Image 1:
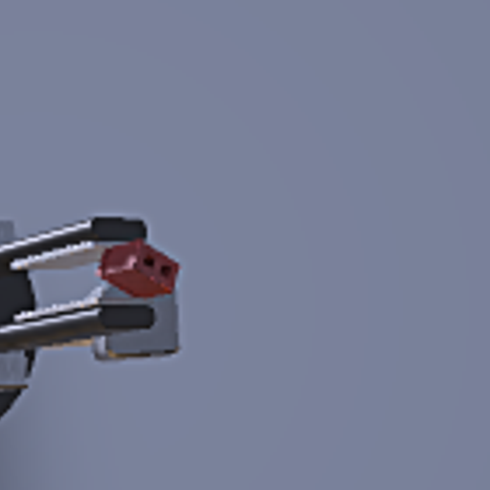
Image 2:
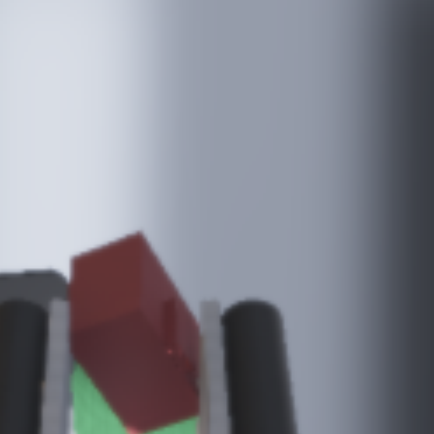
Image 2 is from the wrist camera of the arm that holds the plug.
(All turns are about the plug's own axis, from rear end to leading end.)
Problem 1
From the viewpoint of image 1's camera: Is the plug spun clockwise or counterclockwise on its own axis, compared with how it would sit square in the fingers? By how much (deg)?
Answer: clockwise, 26°
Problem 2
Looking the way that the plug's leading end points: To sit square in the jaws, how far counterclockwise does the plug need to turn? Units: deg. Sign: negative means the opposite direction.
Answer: -26
